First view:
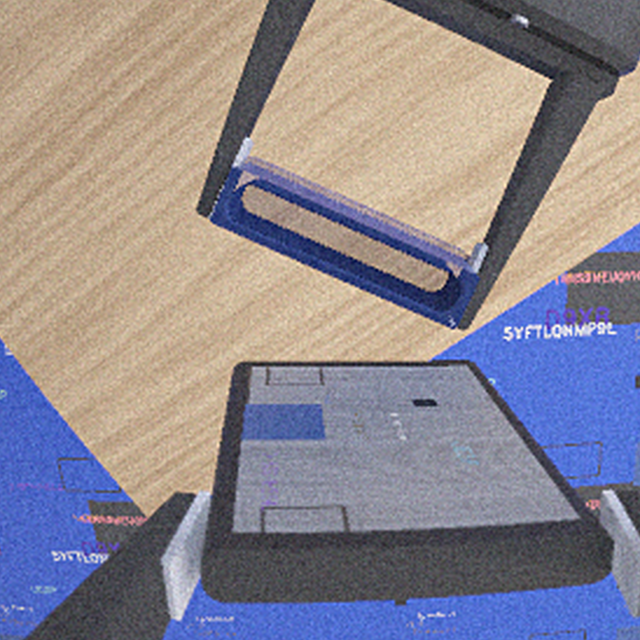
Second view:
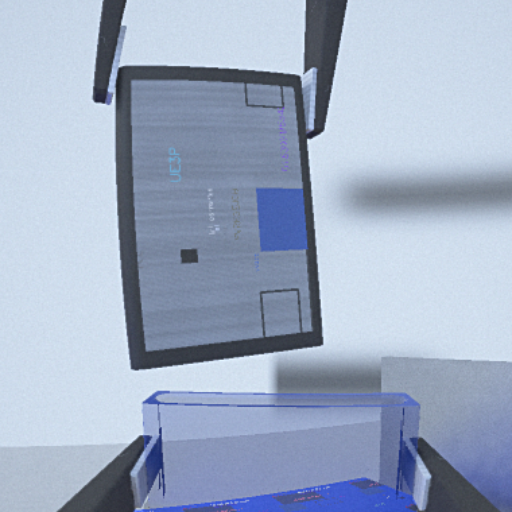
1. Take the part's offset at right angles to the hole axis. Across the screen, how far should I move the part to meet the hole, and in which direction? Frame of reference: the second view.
13.4 mm to the right
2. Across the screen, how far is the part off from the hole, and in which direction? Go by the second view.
13.4 mm to the left
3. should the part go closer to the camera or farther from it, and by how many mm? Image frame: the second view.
closer to the camera, 27.4 mm
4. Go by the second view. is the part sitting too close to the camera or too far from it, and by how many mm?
too far from the camera, 27.4 mm
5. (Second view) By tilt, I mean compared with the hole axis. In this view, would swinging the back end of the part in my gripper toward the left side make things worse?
Yes
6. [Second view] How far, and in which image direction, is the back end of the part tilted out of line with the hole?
5.0° to the left
